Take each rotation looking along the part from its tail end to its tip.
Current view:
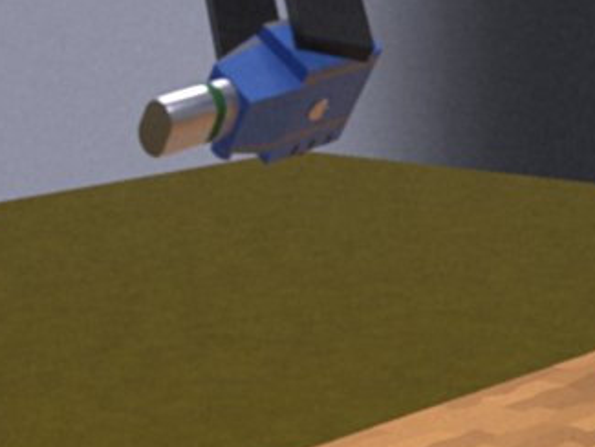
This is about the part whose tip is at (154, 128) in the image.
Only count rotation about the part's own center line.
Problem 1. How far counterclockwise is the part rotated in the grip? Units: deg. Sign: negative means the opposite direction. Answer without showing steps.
-8
